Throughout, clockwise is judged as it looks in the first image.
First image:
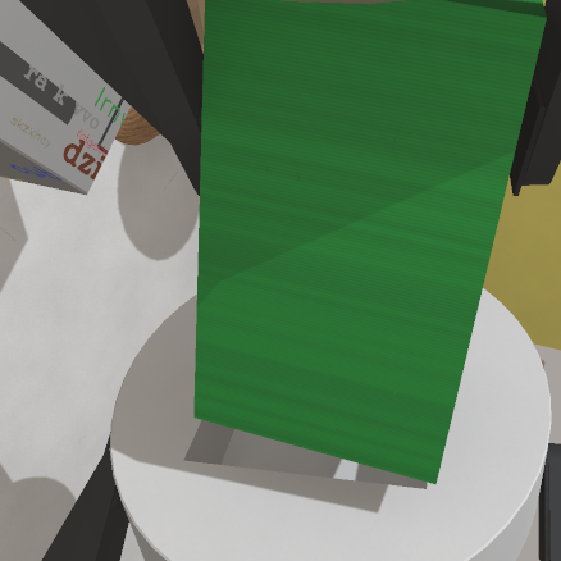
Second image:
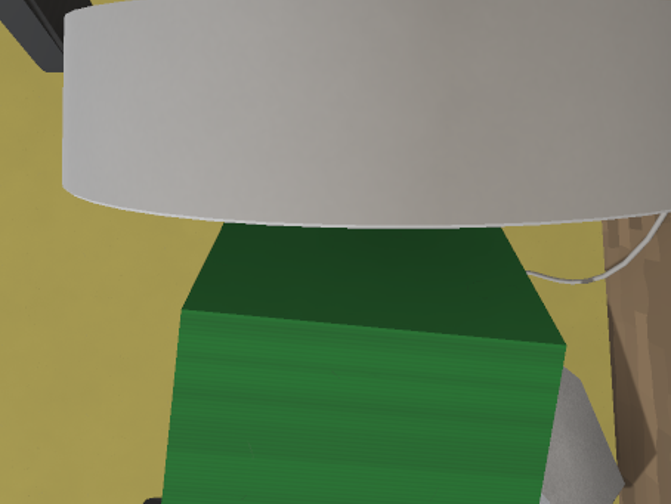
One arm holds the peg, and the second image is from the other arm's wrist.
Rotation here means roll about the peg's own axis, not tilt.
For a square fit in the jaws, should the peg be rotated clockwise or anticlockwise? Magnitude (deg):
13.3° anticlockwise
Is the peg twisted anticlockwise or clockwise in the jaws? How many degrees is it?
13.3° clockwise
